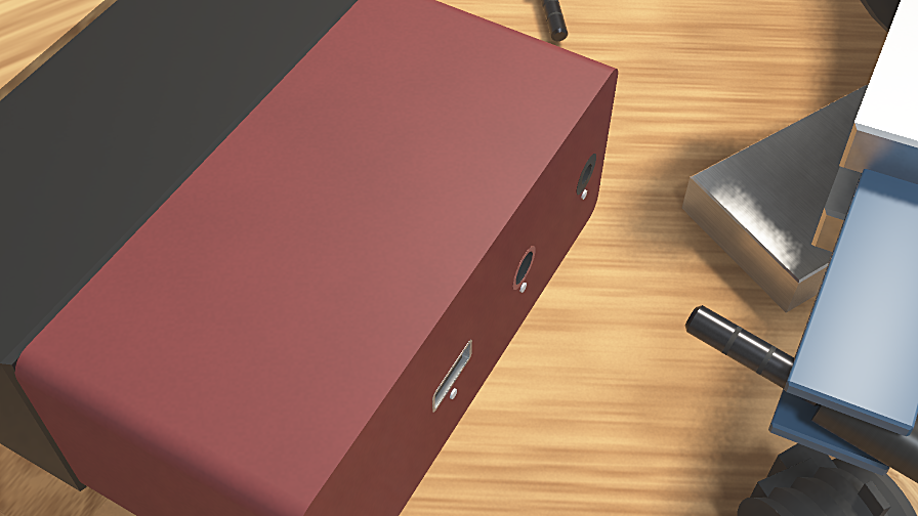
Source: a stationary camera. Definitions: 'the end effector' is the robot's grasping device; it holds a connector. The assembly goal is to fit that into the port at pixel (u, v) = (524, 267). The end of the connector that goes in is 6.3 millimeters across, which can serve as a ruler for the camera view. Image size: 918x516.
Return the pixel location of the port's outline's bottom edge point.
(516, 284)

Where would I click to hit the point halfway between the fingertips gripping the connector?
(836, 431)

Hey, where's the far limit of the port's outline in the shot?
(528, 269)

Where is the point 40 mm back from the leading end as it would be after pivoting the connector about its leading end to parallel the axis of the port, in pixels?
(885, 402)

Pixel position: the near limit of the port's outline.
(519, 266)

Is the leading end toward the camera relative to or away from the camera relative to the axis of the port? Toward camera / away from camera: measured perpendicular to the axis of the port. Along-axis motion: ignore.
away

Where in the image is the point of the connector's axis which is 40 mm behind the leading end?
(874, 422)

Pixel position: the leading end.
(690, 316)

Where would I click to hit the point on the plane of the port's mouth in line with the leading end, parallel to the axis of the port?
(559, 258)

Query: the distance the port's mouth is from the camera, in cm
20.7 cm

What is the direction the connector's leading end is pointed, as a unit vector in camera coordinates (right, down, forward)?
[-0.82, -0.49, 0.29]

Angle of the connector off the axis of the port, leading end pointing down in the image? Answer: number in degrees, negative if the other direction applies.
-6

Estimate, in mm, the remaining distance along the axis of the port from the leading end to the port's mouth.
30 mm

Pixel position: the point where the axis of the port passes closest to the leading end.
(669, 333)
